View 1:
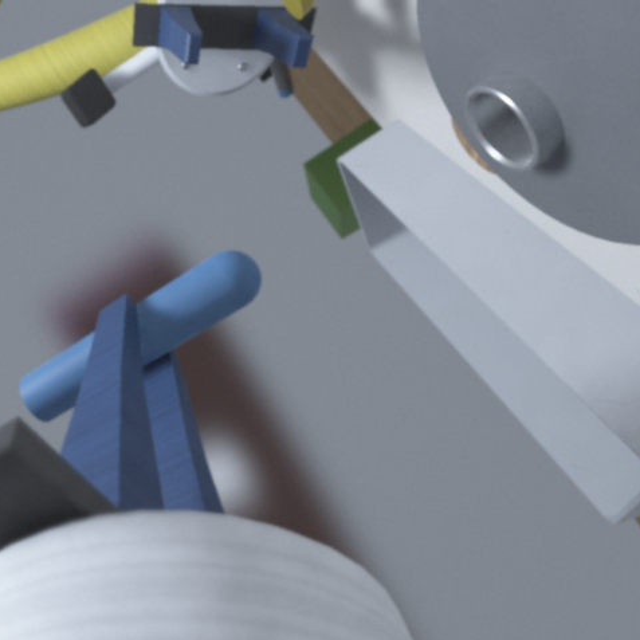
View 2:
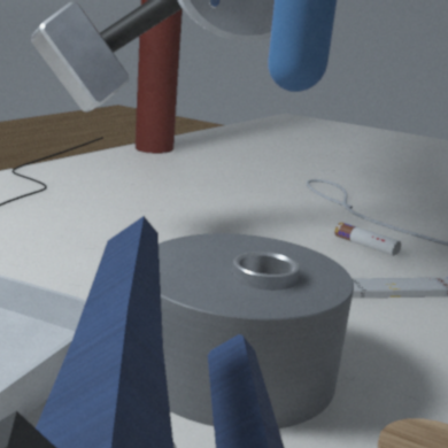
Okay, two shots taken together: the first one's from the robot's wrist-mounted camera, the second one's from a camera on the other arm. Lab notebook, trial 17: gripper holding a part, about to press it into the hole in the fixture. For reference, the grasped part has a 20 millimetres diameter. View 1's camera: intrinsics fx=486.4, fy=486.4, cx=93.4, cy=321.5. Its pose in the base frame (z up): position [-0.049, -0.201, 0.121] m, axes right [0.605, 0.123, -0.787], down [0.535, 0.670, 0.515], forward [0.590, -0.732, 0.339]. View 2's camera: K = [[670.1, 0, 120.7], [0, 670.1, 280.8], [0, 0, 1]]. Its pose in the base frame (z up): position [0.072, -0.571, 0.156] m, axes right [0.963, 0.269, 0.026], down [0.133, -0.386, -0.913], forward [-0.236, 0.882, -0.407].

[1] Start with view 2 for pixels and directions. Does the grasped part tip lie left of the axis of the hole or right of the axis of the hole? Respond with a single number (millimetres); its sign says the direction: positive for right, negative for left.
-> 2
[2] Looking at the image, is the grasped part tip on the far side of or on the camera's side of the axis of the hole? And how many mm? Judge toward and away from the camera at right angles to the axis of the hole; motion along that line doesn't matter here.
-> camera's side, 8 mm
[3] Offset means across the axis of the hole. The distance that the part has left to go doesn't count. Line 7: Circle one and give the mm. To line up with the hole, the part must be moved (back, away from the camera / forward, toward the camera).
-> Back, away from the camera, 8 mm
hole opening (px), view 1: (497, 131)
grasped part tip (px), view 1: (256, 264)
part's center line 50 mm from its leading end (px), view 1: (131, 341)
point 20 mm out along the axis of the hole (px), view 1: (420, 178)
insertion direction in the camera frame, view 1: [0.79, -0.52, -0.34]
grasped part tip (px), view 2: (294, 91)
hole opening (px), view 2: (266, 263)
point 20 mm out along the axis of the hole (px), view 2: (272, 215)
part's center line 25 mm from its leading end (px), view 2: (303, 14)
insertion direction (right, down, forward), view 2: [-0.03, 0.91, 0.41]
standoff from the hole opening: 68 mm
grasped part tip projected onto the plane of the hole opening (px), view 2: (271, 271)
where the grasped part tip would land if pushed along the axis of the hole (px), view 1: (478, 127)
